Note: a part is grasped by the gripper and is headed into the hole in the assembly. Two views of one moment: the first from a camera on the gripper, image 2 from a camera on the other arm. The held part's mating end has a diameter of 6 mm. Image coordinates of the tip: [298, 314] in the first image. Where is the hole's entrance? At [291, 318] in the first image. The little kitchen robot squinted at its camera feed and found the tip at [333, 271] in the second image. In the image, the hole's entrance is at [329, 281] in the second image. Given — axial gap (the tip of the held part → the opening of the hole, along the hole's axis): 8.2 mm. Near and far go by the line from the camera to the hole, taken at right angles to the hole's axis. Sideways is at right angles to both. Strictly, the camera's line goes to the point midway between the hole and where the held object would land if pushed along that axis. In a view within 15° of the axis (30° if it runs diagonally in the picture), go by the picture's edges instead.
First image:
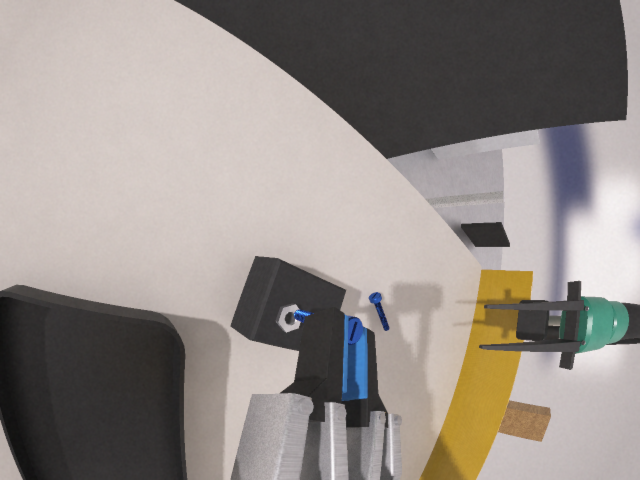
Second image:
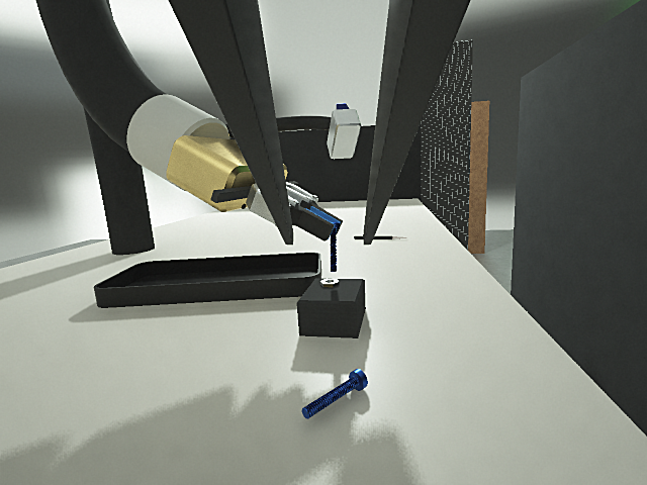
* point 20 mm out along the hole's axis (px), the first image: [314, 327]
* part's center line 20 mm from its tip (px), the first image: [320, 321]
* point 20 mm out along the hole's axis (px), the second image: [328, 258]
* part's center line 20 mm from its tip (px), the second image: [333, 248]
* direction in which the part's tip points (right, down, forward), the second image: [0.01, 1.00, 0.09]
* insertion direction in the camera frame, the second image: [0.05, 0.98, 0.19]
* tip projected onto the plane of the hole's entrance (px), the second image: [333, 280]
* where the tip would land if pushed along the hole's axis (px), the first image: [289, 311]
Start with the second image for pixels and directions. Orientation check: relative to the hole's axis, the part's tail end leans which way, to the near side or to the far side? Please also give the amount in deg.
6 degrees to the far side
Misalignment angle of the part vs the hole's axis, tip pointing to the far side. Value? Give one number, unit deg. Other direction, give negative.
-6
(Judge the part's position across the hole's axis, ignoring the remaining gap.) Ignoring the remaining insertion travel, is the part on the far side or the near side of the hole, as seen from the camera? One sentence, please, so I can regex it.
It is on the far side.
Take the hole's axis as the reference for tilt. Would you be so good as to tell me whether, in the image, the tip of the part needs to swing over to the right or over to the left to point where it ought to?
It needs to swing 3° over to the right.
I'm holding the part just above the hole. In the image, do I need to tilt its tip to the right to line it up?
Yes
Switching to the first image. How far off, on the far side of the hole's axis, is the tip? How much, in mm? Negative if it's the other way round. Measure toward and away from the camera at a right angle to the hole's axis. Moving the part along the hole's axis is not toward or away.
-2.5
